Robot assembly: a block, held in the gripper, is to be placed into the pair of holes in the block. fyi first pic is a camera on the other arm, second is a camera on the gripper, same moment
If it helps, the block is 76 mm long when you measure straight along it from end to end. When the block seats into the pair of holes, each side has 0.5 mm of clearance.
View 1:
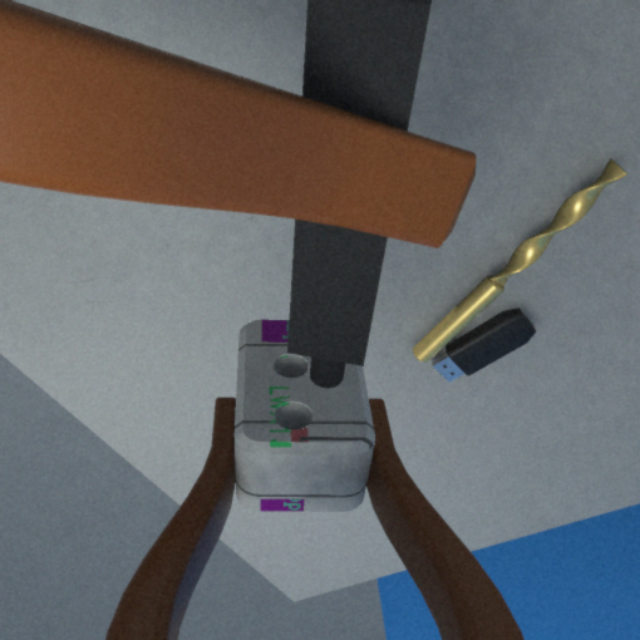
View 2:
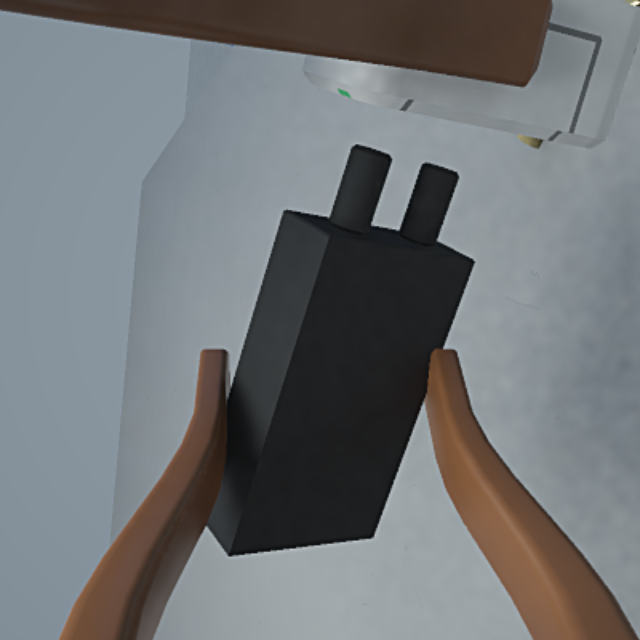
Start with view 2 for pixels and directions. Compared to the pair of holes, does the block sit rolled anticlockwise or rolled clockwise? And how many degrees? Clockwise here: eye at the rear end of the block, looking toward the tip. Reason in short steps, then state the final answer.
Across its tip, its midline runs from x=357, y=145 to x=454, y=171
Matched to the pair of holes, that would run from x=349, y=142 to x=463, y=174
So it's rolled about 13° clockwise
Answer: 13 degrees clockwise
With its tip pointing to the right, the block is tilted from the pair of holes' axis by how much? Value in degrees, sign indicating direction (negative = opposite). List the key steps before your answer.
Tip at x=408, y=159
50 mm back along its center line: x=324, y=410
If it were straight, that would be at x=345, y=411
The difference has a component of 20.1 px to the left
At about 5.17 px/mm, that's 20.1 / 5.17 = 3.9 mm
Its rear end leans asin(3.9 / 50) = 4° that way, so its tip points to the right
Answer: 4
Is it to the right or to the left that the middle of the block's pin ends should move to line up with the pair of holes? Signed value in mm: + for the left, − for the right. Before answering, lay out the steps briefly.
Tip at x=408, y=159, pair of holes at x=429, y=112
Gap along the axis ≈ 9.0 mm
Pushed straight in, it lands at x=421, y=108
Its miss has a component of 8.9 px to the left
Scale that way ≈ 5.98 px/mm
Offset = 8.9 / 5.98 = 1.5 mm
Answer: -1.5
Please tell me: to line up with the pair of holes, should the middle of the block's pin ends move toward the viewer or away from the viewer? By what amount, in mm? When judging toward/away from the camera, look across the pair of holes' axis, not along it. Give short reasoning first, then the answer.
View 2: tip at x=408, y=159, pair of holes at x=429, y=112
View 1: tip at x=332, y=351, pair of holes at x=292, y=389
Let g be the gap along the axis, d the offset away from view 2's camera, and s the offset to the right in view 2
s ≈ -1.5 mm
In view 2 it looks 8.6 mm out along the axis: 1.0 g - 0.04 d = 8.6
In view 1 it looks 8.5 mm across the axis (right is positive): 0.84 d - 0.54 s = 8.5
Solving: g = 9.0 mm, d = 9.2 mm
Answer: 9.2 mm toward
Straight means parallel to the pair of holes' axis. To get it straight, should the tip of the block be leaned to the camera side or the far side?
Lean it 2° to the camera side.
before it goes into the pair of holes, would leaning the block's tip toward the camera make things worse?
no
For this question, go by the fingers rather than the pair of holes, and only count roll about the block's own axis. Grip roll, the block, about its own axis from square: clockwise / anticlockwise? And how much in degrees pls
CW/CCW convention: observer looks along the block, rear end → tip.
31 degrees clockwise
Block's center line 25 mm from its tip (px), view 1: x=344, y=260
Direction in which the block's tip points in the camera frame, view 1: [-0.02, 0.69, 0.73]
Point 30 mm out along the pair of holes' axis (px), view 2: x=385, y=286
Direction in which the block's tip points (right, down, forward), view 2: [0.29, -0.92, -0.26]
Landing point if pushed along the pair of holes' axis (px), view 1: x=328, y=380
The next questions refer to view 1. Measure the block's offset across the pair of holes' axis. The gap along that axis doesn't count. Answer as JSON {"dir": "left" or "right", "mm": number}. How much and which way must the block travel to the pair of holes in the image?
{"dir": "left", "mm": 8.4}
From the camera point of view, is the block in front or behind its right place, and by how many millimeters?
Behind, 4.1 mm
